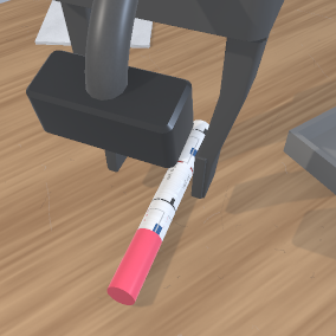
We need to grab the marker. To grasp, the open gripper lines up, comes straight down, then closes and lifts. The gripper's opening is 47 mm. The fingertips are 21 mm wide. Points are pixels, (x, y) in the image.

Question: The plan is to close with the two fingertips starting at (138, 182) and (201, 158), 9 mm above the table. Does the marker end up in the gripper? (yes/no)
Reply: no
